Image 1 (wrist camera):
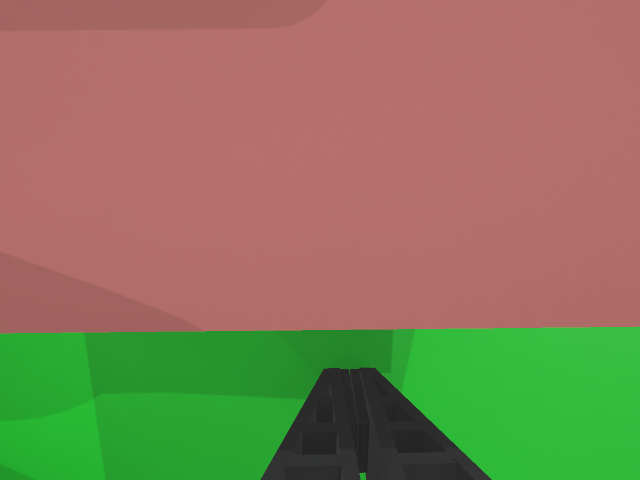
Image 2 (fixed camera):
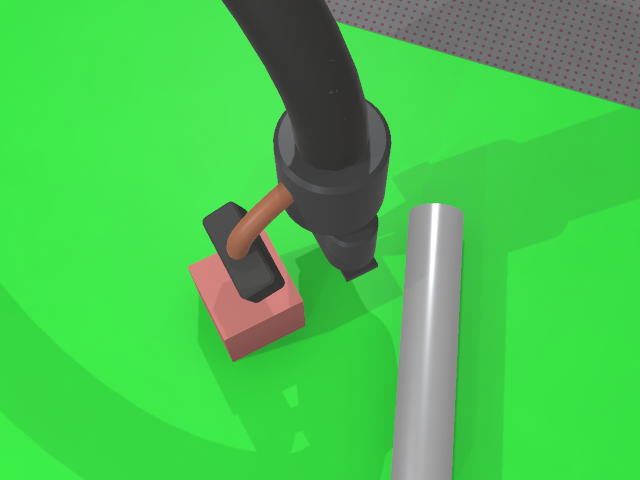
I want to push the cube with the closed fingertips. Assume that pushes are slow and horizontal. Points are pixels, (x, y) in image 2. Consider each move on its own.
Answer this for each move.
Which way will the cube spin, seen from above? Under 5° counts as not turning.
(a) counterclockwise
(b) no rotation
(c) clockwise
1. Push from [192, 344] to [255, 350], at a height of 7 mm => a
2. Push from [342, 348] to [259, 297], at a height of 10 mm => a
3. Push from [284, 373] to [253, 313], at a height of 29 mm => b
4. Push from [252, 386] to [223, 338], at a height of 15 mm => c
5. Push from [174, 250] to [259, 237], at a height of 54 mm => c
